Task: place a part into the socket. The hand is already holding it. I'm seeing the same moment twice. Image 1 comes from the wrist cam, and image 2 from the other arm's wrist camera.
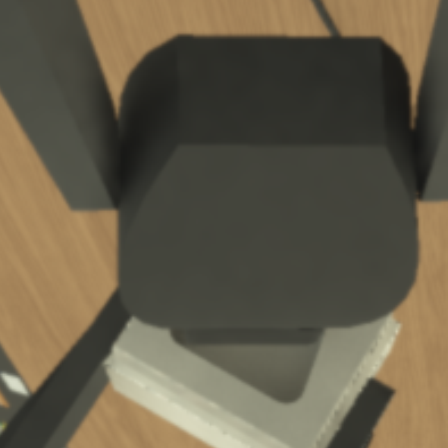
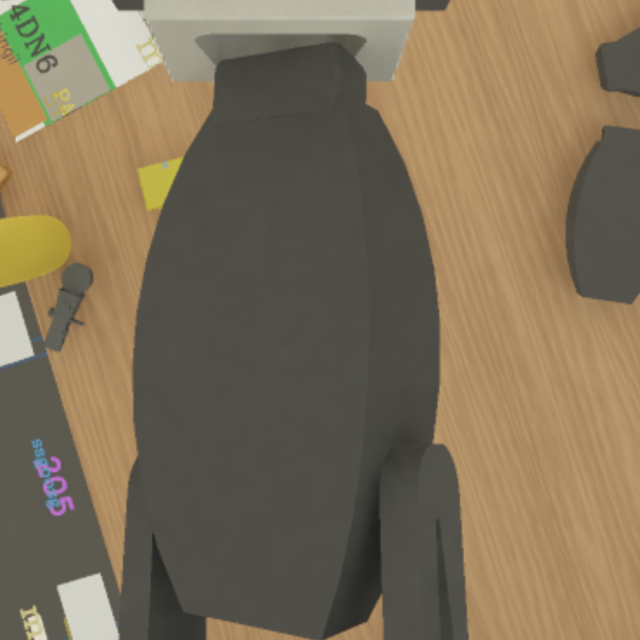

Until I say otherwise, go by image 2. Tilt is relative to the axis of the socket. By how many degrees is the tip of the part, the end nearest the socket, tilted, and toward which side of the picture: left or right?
2.3° to the right
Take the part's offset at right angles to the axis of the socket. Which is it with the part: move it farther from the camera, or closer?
Move it closer to the camera, 3.2 mm.
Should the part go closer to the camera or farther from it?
Closer
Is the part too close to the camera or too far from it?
Too far
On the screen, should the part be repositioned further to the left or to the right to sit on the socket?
It should be repositioned further to the left.
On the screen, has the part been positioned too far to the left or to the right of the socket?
It has been positioned too far to the right.
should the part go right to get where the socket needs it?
no
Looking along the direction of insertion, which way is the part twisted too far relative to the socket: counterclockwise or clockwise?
counterclockwise
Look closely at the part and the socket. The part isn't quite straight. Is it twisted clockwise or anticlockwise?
anticlockwise
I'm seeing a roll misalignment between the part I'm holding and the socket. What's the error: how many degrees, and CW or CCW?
31.9° CCW
